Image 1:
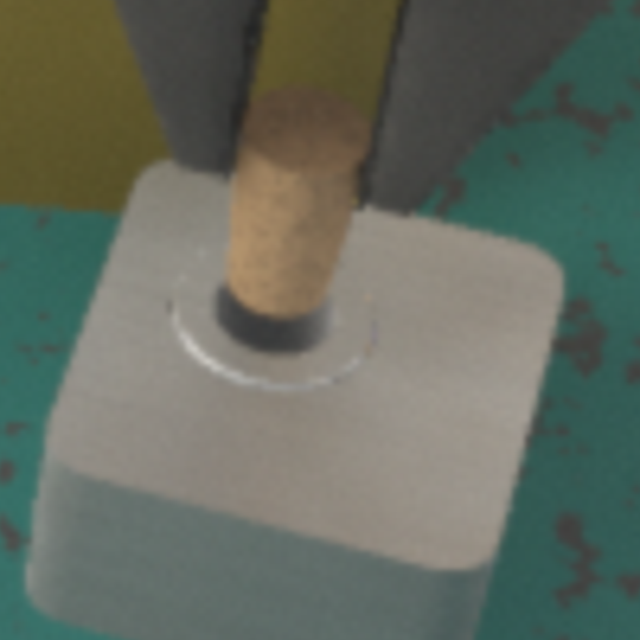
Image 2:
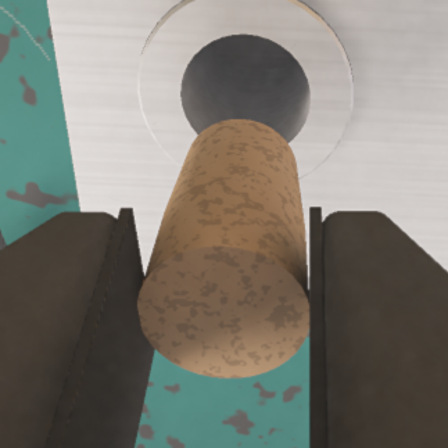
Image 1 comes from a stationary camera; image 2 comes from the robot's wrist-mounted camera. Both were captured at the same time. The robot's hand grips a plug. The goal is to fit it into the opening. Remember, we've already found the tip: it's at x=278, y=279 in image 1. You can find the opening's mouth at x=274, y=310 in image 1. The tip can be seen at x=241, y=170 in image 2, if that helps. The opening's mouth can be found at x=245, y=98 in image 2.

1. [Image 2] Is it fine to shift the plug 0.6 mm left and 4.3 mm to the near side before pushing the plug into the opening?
Yes. It's already straight, so go ahead.
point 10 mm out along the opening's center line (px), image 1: x=284, y=258
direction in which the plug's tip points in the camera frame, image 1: [-0.04, 0.71, 0.70]
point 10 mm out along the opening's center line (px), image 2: x=240, y=136
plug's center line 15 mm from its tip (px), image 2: x=233, y=242
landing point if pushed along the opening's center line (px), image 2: x=246, y=130
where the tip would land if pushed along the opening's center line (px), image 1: x=267, y=333
